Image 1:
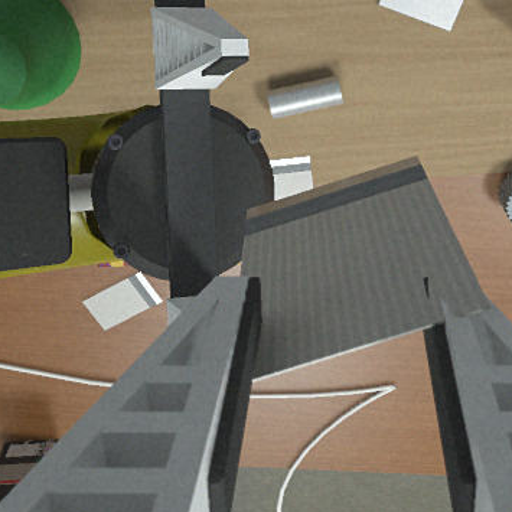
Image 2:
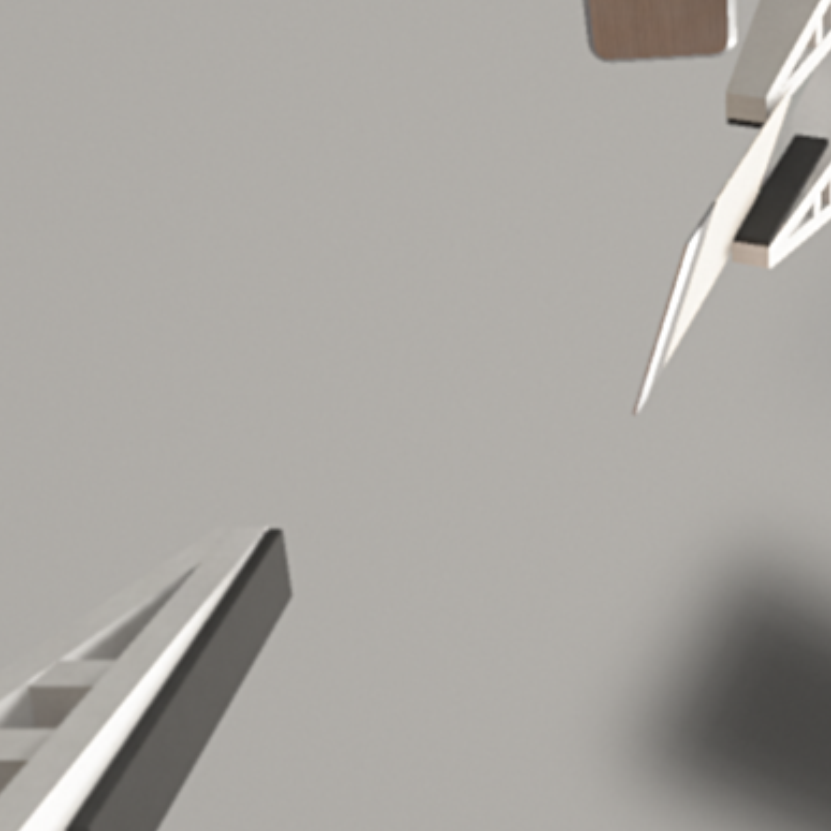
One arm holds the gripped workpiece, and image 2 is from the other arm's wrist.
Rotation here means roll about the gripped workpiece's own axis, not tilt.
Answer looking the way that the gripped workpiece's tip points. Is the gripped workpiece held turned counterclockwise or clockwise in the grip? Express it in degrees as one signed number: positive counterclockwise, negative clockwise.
17.4
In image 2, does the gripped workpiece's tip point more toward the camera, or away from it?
toward
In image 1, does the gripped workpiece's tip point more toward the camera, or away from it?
away
